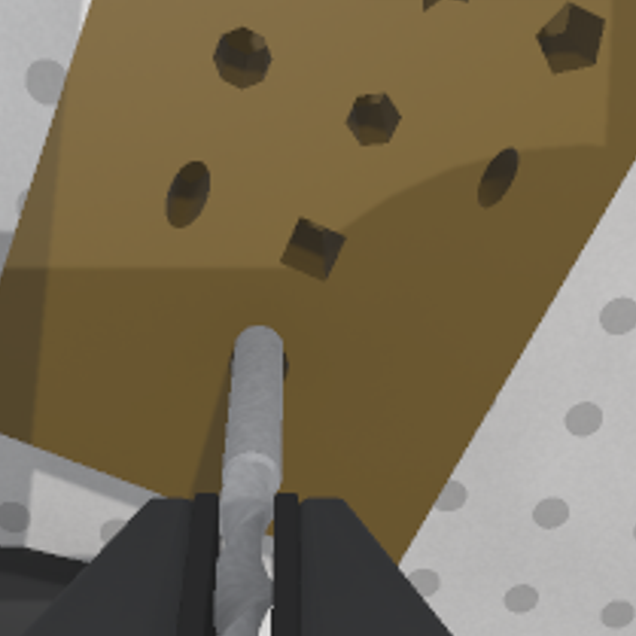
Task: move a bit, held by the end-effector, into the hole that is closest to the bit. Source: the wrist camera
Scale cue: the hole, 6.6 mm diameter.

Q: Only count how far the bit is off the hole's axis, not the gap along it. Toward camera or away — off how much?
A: 2.9 mm toward the camera.
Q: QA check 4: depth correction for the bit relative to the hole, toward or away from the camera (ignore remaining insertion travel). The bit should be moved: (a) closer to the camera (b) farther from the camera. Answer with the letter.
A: b
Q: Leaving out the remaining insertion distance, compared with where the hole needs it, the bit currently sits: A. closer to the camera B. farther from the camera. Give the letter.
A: A
